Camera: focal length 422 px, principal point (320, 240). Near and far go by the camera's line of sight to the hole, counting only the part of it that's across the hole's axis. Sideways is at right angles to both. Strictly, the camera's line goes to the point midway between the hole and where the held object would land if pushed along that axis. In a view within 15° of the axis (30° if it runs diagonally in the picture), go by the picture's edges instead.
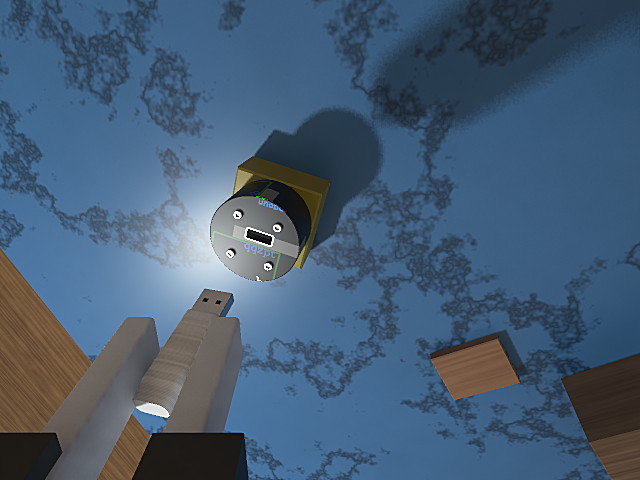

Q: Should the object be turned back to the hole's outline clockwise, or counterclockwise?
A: clockwise
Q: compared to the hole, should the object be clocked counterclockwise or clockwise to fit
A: clockwise
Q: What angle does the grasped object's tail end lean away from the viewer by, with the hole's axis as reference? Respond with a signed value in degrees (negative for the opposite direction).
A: 14
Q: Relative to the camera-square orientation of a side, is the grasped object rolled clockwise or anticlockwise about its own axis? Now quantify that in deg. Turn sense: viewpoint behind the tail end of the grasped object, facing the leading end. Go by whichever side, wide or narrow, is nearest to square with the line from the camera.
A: anticlockwise, 31 deg
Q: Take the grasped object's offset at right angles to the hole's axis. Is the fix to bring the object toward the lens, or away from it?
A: Toward the lens, 8.9 mm.
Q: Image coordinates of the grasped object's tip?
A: (219, 294)
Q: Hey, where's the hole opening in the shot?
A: (259, 237)
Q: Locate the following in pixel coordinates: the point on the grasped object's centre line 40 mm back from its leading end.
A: (165, 384)
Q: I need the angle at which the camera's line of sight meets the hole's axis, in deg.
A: 31 deg
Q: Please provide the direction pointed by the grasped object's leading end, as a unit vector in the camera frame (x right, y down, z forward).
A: [0.25, -0.62, 0.74]
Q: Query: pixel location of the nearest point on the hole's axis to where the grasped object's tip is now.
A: (227, 276)
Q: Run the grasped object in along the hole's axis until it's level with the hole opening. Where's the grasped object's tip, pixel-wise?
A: (252, 252)
